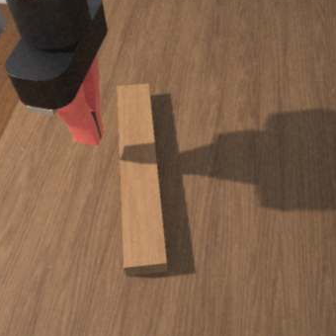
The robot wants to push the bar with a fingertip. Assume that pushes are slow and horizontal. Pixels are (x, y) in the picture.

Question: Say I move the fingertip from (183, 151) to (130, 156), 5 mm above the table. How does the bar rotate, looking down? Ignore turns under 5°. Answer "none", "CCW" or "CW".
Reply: CCW
